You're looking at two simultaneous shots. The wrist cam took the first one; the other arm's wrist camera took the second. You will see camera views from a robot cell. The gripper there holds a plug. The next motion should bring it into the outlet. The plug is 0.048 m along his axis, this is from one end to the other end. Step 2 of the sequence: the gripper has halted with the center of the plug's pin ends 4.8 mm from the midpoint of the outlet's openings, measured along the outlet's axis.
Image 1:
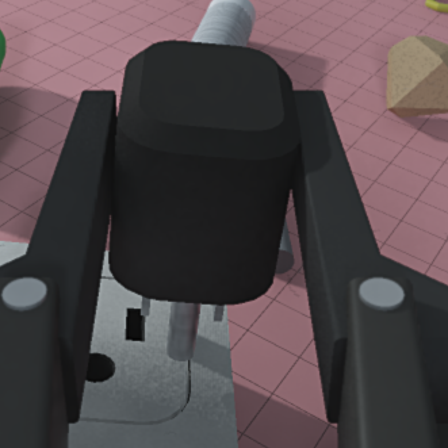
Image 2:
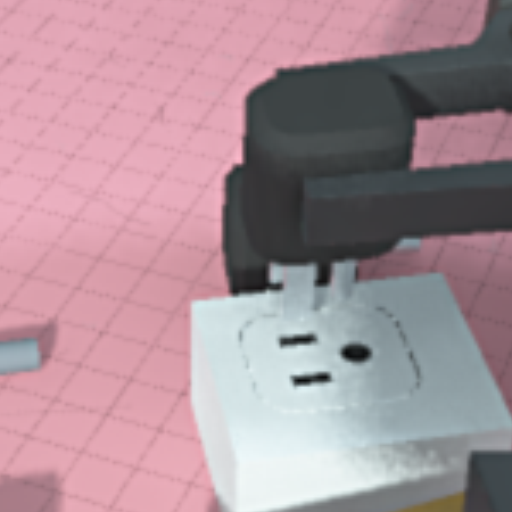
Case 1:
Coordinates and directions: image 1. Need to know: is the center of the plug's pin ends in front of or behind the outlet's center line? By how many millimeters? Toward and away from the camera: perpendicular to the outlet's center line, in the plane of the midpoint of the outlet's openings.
Behind, 1.2 mm

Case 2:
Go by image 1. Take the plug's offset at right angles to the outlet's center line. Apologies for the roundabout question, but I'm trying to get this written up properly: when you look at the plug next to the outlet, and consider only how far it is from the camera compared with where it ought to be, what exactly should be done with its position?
Move it closer to the camera

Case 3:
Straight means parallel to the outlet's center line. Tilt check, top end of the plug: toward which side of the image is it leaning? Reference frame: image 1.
Left

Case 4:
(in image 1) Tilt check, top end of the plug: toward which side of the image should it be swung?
Right

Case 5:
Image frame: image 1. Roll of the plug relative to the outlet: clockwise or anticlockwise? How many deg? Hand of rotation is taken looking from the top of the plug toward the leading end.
Clockwise, 2.0°

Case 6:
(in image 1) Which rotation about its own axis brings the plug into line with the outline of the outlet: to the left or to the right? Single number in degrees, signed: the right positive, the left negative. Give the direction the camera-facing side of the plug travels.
+2.0

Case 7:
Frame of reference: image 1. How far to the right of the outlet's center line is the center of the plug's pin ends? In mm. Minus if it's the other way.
+13.8

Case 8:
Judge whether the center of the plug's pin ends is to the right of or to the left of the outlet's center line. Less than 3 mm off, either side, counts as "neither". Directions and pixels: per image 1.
Right
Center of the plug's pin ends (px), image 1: [180, 328]
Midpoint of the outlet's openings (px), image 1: [97, 342]
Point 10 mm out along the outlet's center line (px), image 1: [103, 298]
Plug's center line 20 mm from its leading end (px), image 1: [192, 236]
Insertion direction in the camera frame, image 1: [-0.15, 0.84, 0.52]
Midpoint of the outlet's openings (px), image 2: [328, 356]
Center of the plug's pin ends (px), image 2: [314, 297]
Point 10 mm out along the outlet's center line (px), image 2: [331, 318]
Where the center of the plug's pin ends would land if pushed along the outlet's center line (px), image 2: [312, 315]
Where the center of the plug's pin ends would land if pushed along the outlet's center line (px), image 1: [177, 348]

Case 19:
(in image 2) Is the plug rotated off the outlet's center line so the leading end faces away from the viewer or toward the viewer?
Away

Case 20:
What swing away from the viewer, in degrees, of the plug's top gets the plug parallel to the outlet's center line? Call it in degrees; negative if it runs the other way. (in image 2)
+2.3
